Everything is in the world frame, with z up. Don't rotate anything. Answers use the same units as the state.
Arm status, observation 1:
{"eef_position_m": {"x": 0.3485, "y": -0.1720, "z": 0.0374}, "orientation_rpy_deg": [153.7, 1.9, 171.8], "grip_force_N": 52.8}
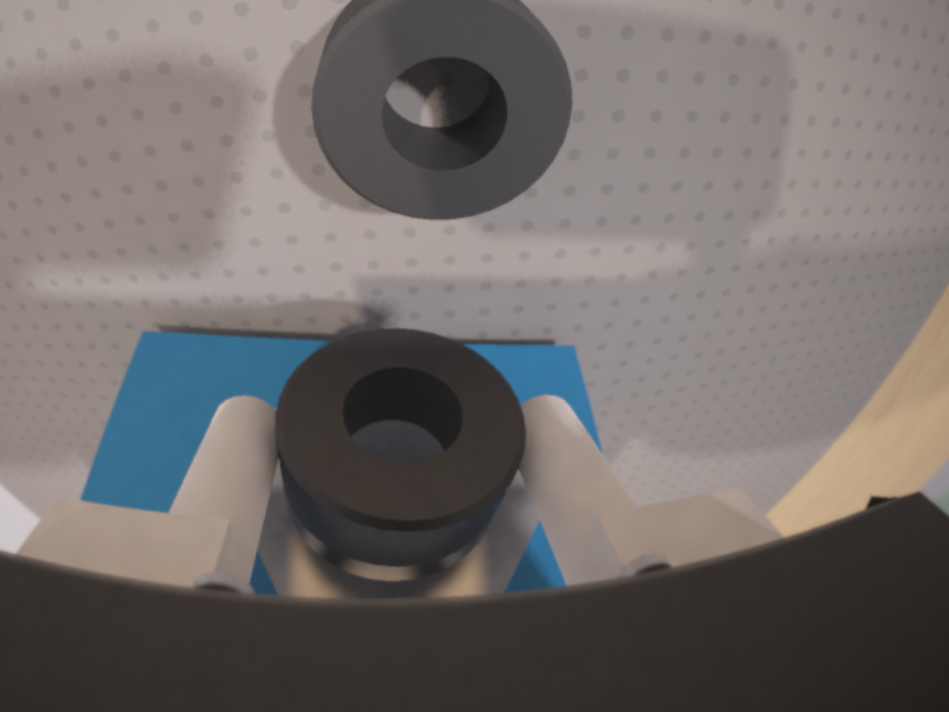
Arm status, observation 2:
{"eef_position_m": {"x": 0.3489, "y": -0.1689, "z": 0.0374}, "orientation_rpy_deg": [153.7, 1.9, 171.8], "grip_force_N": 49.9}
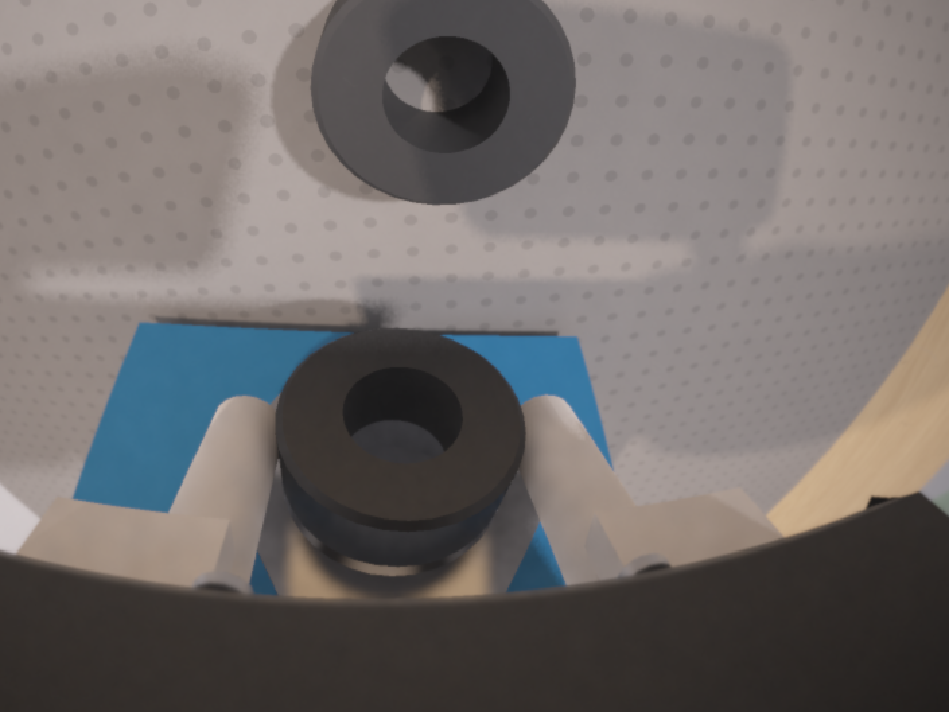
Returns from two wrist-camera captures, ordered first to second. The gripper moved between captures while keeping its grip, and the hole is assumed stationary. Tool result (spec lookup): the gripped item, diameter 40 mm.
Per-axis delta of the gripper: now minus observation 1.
{"x": 0.0004, "y": 0.0031, "z": 0.0000}
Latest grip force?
49.9 N
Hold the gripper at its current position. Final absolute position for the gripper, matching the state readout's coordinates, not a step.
{"x": 0.3489, "y": -0.1689, "z": 0.0374}
